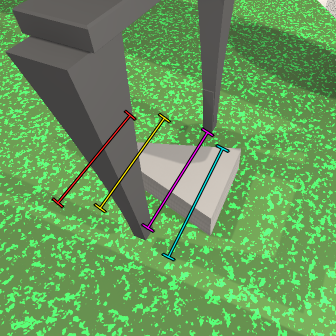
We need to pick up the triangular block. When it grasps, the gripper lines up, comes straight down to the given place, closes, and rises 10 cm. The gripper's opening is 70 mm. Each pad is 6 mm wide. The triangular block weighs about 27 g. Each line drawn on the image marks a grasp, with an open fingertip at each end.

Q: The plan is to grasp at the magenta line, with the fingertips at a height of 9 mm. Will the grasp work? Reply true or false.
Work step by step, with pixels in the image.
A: Open fingertips: (147, 227) and (207, 132)
Way in: clear.
The fingers overlap it by 7 mm from their tips.
Width at the pads: 32 mm
Once gripped, the pads press on it about 15° from head-on.
Weight: about 27 g
Center of mass: (181, 176), 1 mm horizontally from the middle of where it's gripped
The pads can hold that.
Answer: true
